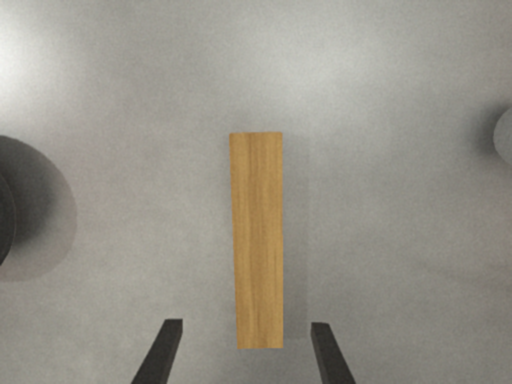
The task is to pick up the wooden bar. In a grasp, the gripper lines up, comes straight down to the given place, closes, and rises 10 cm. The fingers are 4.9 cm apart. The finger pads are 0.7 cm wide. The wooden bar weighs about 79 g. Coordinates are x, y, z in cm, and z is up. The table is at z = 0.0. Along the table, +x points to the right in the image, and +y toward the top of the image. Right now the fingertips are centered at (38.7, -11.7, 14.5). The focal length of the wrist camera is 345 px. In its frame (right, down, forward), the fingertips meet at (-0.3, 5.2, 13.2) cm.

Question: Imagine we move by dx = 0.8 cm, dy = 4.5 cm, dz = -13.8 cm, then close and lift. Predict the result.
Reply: It's held firmly, and lifts cleanly.

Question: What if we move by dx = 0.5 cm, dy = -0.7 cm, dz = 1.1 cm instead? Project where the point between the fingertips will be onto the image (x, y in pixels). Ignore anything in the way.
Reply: (259, 361)

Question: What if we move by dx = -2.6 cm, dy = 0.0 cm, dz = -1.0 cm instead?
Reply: (185, 311)
